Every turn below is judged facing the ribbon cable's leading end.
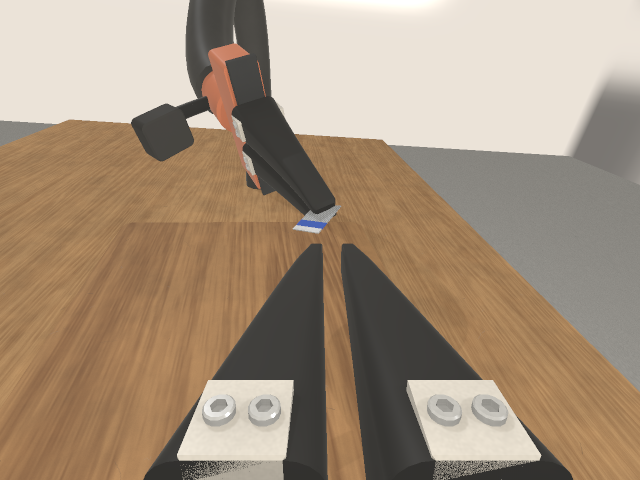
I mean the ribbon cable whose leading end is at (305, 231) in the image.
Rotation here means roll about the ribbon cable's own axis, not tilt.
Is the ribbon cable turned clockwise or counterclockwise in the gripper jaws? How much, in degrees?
counterclockwise, 15 degrees
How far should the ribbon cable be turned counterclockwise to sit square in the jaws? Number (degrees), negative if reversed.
-15
